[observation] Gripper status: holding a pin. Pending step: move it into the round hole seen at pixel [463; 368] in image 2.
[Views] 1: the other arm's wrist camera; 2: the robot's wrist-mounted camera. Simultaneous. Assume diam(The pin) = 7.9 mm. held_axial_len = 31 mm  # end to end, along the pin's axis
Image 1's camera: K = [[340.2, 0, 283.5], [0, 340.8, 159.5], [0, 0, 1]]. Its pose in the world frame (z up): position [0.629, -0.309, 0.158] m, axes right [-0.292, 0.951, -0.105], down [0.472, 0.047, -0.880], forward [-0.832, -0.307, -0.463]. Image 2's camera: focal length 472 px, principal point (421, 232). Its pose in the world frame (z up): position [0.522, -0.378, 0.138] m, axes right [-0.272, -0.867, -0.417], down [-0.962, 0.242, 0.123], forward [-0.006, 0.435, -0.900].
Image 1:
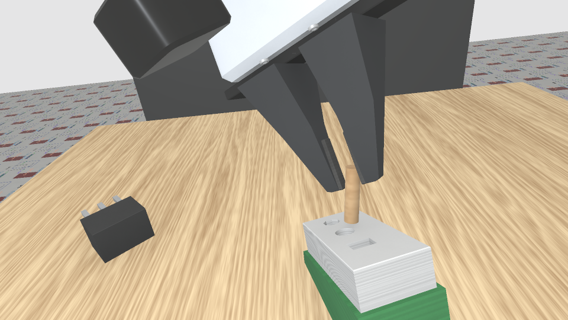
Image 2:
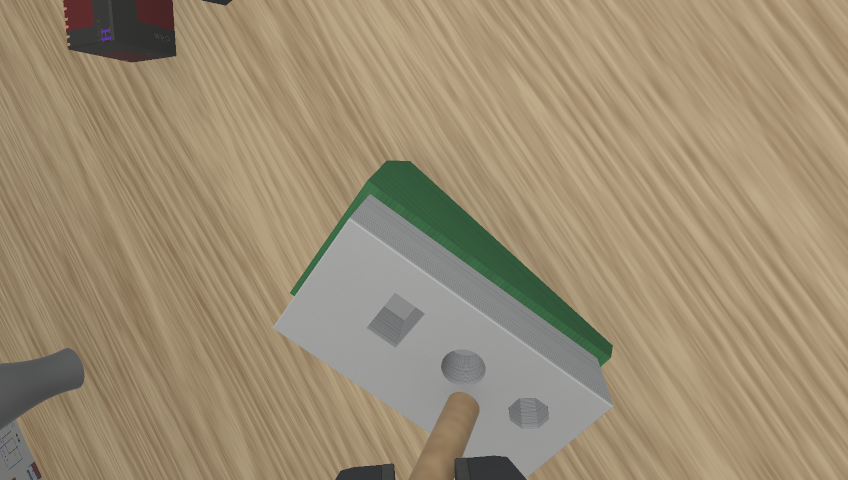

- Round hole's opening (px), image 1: (344, 231)
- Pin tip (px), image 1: (351, 220)
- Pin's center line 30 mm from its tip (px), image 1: (353, 167)
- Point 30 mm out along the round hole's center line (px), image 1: (334, 176)
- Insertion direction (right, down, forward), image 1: [0.20, 0.97, 0.13]
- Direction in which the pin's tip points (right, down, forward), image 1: [0.02, 0.96, 0.27]
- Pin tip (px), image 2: (463, 406)
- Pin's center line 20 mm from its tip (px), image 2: (434, 473)
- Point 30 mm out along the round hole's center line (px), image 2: (453, 475)
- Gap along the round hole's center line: 2.9 mm
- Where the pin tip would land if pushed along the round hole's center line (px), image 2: (463, 397)
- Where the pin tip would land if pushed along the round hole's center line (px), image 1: (352, 225)

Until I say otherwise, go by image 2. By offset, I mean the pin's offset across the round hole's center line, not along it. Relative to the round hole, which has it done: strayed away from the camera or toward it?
away

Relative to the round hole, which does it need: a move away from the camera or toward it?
toward

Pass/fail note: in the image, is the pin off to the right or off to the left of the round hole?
Off to the right

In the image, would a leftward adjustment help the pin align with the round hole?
Yes
